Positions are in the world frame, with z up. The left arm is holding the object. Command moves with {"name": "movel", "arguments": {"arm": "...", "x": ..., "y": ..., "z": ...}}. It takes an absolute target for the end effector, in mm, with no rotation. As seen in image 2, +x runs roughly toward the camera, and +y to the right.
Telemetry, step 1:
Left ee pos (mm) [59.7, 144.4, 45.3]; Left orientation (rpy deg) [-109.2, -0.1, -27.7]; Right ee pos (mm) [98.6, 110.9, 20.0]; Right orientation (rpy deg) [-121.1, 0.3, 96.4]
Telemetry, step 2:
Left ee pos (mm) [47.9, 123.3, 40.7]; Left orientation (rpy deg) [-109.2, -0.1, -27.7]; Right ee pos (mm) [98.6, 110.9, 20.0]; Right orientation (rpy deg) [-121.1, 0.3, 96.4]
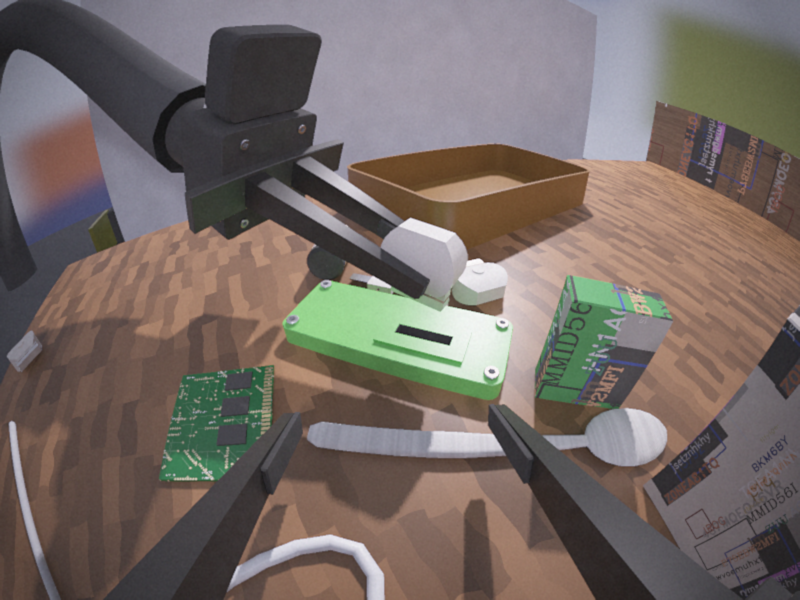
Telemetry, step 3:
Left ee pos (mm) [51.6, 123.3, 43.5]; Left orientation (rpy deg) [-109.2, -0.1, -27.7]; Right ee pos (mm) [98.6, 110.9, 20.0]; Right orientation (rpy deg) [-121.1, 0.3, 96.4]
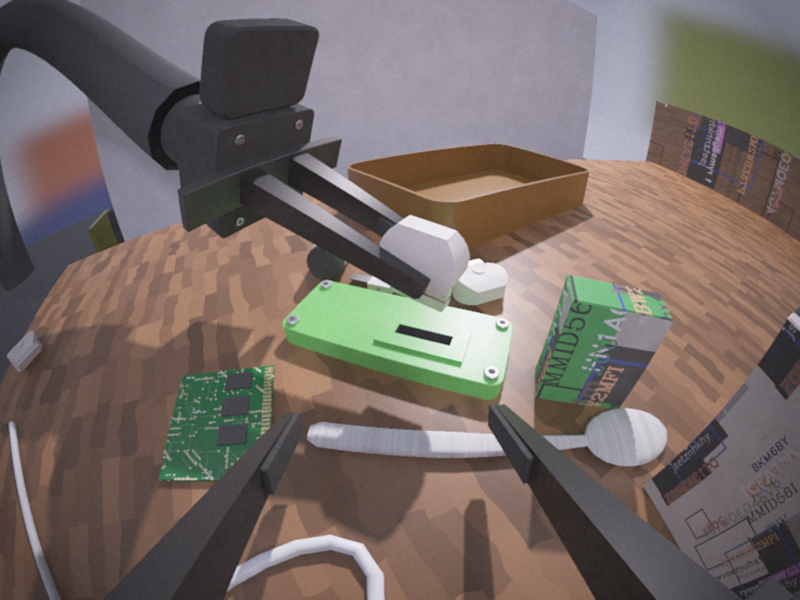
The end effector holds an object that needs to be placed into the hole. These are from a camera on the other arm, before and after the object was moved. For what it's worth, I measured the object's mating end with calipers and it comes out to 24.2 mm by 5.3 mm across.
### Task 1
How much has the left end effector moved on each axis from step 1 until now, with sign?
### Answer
[-8.1, -21.1, -1.8]
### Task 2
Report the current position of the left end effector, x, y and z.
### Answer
[51.6, 123.3, 43.5]
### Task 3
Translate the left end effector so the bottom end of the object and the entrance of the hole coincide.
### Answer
{"name": "movel", "arguments": {"arm": "left", "x": 51.5, "y": 126.1, "z": 23.7}}
